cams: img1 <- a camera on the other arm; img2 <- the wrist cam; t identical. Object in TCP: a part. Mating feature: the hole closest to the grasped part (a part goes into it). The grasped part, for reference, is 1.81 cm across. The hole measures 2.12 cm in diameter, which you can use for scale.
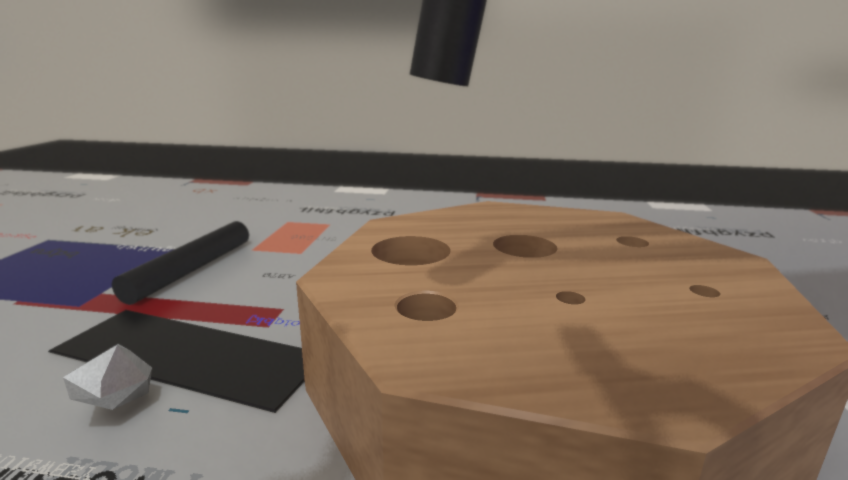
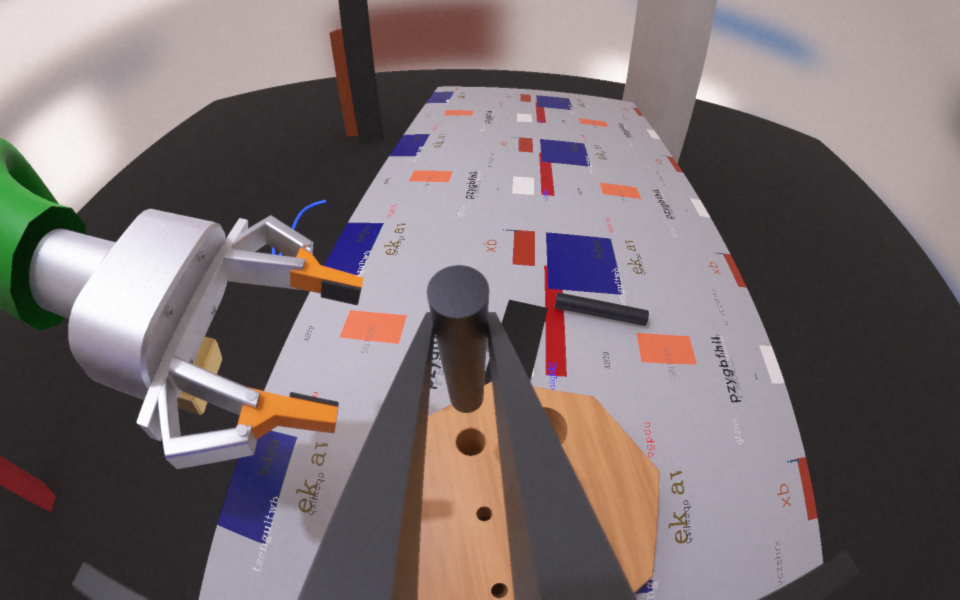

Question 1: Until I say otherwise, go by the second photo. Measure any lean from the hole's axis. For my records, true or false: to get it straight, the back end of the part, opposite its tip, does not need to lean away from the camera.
False
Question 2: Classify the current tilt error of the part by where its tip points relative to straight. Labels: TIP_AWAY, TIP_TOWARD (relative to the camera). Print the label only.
TIP_AWAY
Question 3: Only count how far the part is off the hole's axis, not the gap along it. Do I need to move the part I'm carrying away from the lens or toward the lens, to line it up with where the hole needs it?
I need to move it away from the lens.
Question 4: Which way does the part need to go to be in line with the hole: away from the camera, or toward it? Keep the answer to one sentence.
It needs to go away from the camera.
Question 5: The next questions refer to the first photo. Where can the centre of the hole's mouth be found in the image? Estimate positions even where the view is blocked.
(426, 304)
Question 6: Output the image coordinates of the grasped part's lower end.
(438, 80)
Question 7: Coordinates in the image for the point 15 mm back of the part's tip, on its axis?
(449, 26)
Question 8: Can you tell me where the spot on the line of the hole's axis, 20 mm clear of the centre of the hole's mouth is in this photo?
(427, 252)
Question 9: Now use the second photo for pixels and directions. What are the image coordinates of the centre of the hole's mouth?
(470, 441)
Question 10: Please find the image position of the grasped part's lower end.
(466, 396)
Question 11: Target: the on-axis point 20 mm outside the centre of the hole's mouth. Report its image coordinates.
(470, 431)
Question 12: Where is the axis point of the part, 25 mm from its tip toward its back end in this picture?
(465, 381)
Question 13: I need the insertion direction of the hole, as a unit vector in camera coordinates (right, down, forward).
[0.00, 0.66, 0.75]
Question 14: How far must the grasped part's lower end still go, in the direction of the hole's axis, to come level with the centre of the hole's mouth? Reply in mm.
75.9 mm
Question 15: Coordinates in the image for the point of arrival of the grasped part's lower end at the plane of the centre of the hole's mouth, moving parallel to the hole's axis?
(469, 445)
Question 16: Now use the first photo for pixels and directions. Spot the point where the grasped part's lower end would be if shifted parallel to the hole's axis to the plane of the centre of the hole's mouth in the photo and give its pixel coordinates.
(434, 306)
